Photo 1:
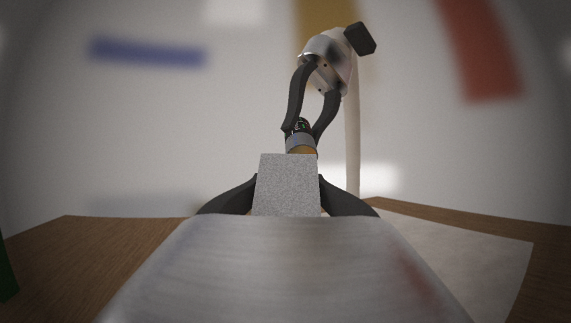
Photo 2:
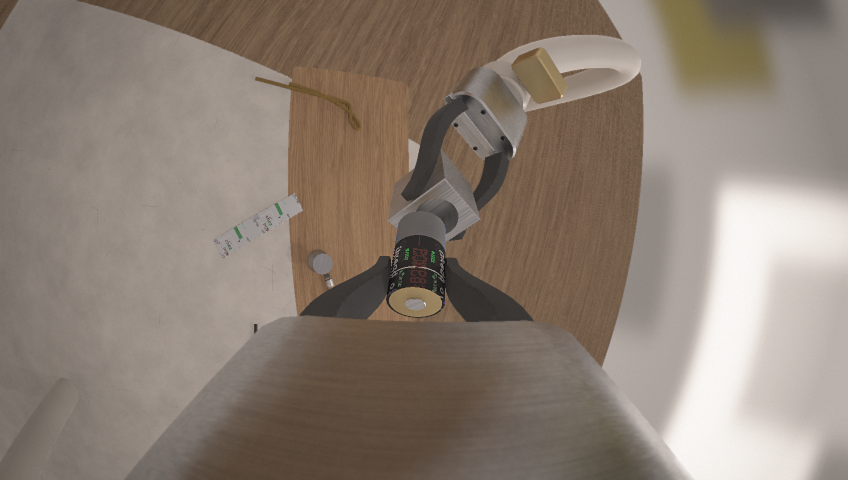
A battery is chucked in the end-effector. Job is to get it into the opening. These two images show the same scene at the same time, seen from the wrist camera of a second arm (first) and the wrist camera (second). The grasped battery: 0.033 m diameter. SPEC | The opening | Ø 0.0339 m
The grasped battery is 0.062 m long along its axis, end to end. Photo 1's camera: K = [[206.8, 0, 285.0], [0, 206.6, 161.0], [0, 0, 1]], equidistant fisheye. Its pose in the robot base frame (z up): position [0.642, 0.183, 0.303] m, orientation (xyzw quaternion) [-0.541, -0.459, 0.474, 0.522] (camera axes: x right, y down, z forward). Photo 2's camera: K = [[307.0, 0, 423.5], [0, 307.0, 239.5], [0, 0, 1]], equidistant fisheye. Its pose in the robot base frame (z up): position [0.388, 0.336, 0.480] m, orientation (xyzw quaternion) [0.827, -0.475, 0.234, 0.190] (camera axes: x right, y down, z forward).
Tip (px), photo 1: x=302, y=157
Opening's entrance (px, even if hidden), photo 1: x=289, y=172
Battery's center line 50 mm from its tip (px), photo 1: x=297, y=132
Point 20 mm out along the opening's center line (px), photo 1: x=290, y=157
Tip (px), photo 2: x=421, y=229
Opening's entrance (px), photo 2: x=436, y=218
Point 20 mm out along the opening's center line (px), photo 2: x=437, y=232
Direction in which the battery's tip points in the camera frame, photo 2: [0.05, -0.70, 0.71]
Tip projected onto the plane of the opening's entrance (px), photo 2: x=421, y=211
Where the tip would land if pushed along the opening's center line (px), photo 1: x=302, y=176
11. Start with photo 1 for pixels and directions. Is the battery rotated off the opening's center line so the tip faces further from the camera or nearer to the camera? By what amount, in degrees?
Nearer, 8°
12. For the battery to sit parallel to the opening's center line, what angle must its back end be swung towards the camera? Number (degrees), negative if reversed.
8
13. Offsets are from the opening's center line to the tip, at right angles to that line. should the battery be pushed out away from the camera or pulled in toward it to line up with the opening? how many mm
pulled in toward the camera, 5.1 mm
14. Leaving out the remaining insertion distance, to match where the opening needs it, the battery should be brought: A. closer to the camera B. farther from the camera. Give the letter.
A
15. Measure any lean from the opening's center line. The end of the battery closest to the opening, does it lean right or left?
It leans right.
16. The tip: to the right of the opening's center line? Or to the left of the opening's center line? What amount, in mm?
Right, 11.8 mm
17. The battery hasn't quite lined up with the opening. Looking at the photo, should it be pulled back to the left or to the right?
It should be pulled back to the left.
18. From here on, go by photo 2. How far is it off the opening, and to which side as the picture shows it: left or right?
11.2 mm to the left
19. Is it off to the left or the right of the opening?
left
